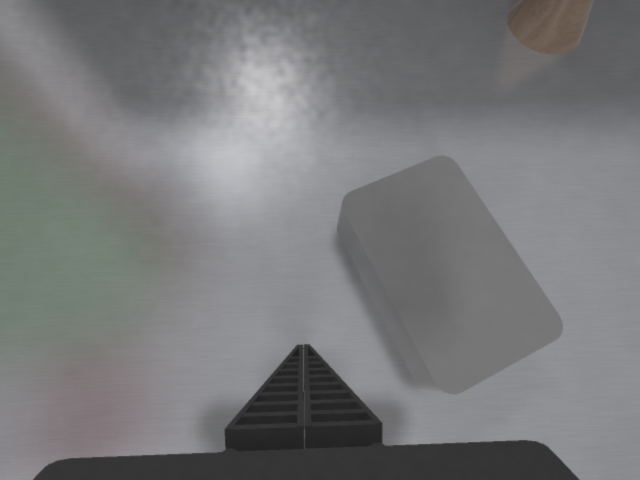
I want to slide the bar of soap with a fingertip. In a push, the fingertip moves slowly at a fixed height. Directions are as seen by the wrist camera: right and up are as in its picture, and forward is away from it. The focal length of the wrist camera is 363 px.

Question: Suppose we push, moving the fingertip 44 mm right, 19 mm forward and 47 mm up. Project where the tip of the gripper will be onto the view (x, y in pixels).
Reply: (400, 244)

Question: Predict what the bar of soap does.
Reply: It slides, and turns clockwise by about 20° (seen from above).

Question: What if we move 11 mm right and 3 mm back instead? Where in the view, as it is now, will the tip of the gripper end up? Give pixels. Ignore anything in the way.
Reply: (330, 360)

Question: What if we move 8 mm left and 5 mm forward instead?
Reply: (285, 354)
